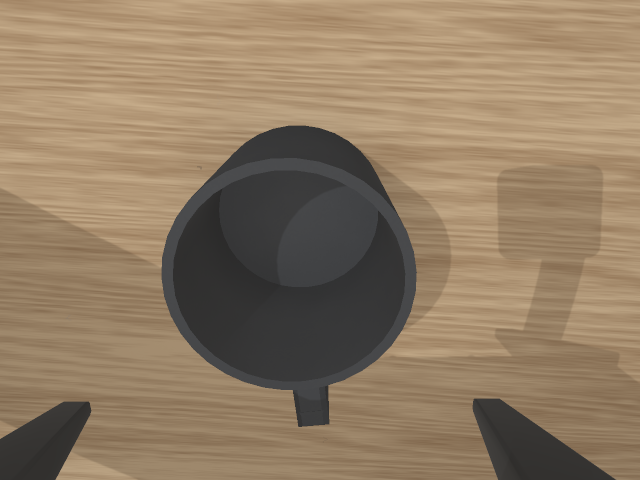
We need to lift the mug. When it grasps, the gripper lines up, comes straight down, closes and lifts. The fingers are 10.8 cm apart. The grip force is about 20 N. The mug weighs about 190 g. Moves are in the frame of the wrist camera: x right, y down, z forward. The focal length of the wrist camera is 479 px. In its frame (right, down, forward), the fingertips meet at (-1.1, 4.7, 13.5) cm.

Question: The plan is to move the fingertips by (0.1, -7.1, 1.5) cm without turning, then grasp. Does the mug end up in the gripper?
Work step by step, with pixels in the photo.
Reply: Open fingertips: (118, 163) and (461, 160)
Their height above the table: 6.0 cm
Way in: clear.
The fingers overlap it by 1.6 cm from their tips.
They only catch its edge, so the first finger pushes it aside.
Answer: No

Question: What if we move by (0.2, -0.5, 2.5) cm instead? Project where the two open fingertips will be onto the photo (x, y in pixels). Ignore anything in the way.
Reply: (130, 364) and (453, 362)

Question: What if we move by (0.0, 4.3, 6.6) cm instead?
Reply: (165, 454) and (422, 452)
